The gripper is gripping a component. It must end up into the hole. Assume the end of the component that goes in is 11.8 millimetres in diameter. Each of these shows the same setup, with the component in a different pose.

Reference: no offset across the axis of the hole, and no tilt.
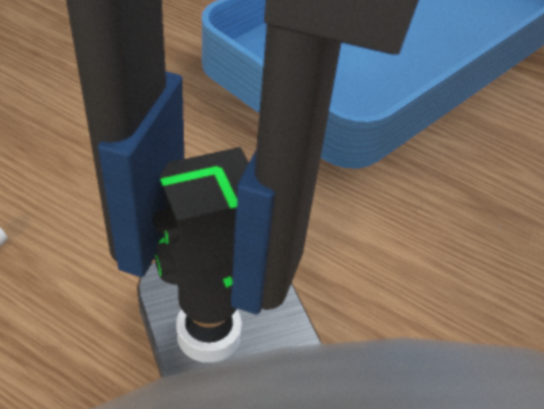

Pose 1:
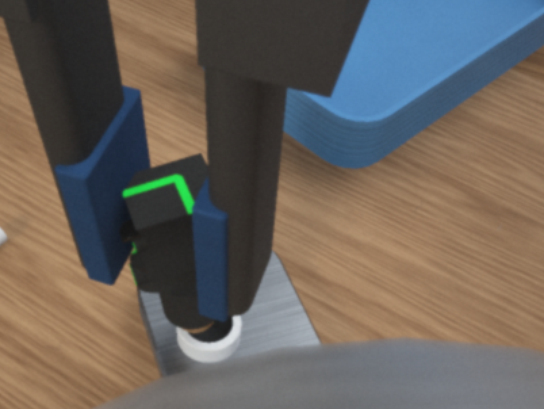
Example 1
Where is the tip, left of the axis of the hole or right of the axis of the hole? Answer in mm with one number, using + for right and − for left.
-4

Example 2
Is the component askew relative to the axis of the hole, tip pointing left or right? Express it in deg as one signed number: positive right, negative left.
6.0

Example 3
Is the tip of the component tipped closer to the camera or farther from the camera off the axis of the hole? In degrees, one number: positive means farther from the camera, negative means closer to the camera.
-0.7

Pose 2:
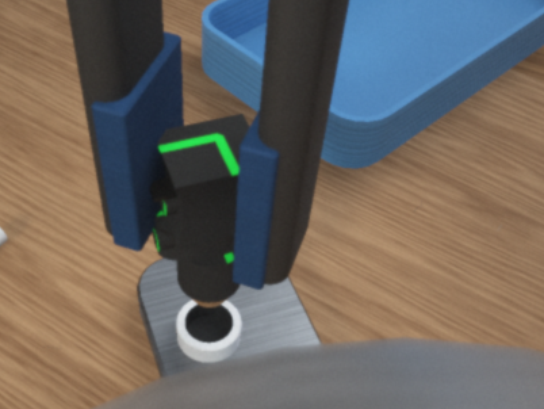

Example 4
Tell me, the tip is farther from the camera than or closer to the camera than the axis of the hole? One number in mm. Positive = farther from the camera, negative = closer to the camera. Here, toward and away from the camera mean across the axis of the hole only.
0

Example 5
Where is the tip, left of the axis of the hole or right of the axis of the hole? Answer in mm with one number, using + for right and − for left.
0

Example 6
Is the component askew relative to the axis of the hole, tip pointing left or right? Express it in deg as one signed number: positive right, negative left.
0.0

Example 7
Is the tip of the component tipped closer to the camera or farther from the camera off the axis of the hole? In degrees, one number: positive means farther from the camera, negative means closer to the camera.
0.0

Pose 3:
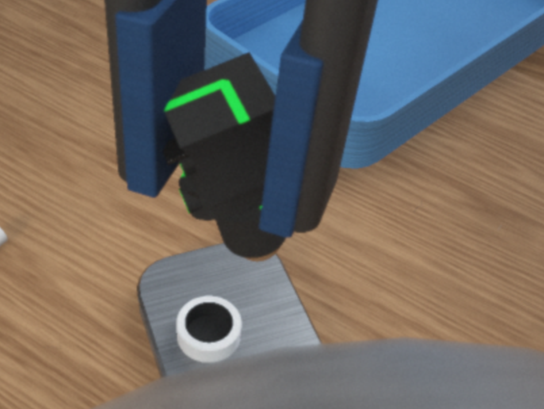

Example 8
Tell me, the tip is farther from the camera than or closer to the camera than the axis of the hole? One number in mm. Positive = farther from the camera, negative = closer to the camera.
4

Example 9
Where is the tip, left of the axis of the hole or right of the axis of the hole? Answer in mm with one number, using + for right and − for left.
12

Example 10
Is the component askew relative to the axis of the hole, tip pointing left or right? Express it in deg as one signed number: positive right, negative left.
12.9

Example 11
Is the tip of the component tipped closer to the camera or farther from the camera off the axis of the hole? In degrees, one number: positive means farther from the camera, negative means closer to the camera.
6.0

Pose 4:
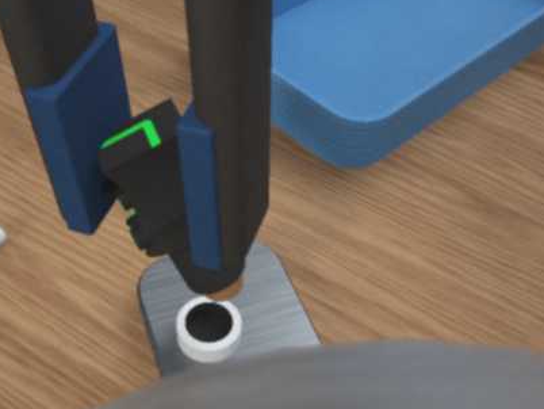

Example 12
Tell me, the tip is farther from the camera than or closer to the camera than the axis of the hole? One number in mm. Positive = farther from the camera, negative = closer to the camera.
1

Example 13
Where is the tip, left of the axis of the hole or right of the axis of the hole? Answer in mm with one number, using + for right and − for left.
4

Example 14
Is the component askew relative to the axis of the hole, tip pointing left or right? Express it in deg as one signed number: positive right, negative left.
23.6

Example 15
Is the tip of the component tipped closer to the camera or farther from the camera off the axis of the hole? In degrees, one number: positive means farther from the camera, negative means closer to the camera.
-9.4

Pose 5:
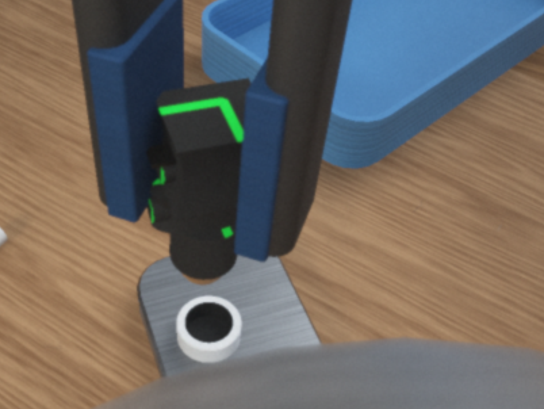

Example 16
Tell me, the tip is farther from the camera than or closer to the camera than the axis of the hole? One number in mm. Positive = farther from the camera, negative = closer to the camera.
0

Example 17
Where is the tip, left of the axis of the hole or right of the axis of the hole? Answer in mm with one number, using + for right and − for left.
-2

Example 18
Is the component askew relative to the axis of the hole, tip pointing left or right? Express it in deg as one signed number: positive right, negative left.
-2.9

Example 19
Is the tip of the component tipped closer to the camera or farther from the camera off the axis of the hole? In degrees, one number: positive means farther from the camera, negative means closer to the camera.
1.2
